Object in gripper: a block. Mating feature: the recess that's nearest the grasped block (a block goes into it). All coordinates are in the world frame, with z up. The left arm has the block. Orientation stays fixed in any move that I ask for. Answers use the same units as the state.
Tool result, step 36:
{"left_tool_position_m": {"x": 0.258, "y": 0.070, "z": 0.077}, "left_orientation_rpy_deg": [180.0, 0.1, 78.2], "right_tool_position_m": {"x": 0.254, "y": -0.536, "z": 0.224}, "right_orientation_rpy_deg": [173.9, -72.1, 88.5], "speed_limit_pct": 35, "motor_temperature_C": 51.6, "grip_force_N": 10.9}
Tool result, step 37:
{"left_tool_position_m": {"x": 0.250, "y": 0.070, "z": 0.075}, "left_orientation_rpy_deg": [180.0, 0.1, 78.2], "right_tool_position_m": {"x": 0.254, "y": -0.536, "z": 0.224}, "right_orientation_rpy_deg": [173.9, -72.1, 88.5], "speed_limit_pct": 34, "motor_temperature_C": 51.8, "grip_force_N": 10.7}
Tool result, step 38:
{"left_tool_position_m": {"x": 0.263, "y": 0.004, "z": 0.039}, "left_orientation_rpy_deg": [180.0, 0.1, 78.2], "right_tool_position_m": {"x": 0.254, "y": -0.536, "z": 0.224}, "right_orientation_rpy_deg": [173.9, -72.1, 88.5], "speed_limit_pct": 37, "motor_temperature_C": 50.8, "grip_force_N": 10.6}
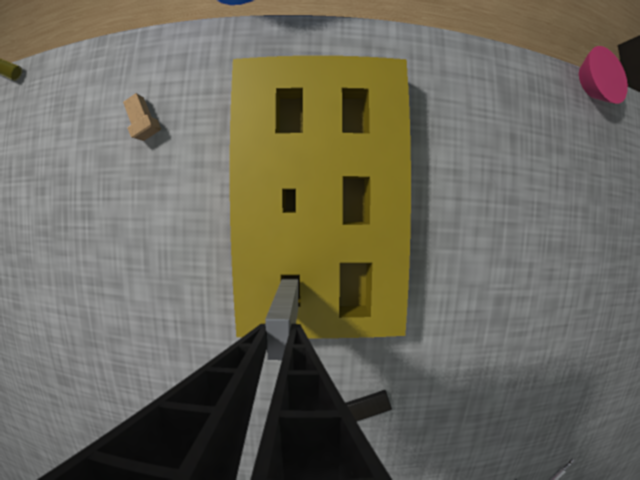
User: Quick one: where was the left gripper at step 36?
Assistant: {"x": 0.258, "y": 0.070, "z": 0.077}
